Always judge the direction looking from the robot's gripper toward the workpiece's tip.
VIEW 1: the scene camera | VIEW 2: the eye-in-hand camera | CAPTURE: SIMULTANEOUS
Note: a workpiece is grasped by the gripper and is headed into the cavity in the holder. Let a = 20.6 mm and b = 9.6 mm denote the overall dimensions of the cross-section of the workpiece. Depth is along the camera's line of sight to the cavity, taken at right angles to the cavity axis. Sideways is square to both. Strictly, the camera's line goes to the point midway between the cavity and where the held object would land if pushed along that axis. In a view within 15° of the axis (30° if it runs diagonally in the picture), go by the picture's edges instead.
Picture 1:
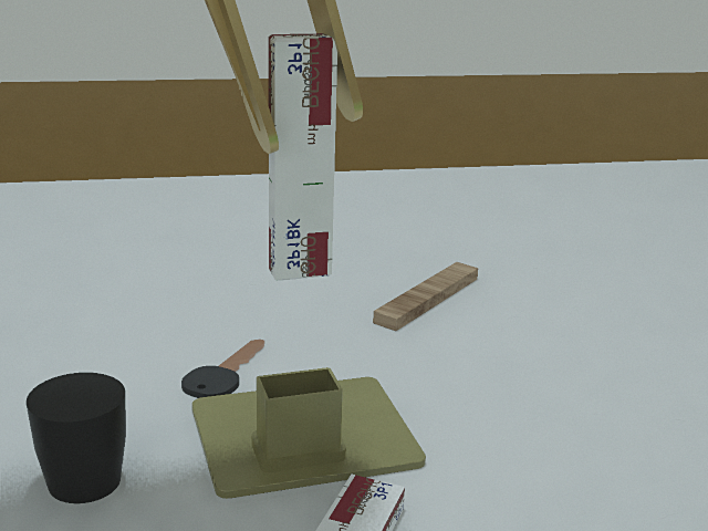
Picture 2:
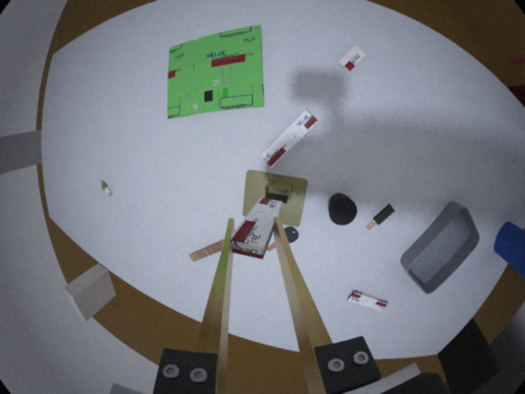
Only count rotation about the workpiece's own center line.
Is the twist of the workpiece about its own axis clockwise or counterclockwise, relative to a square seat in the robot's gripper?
Clockwise
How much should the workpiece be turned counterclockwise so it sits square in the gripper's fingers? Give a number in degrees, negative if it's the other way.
7
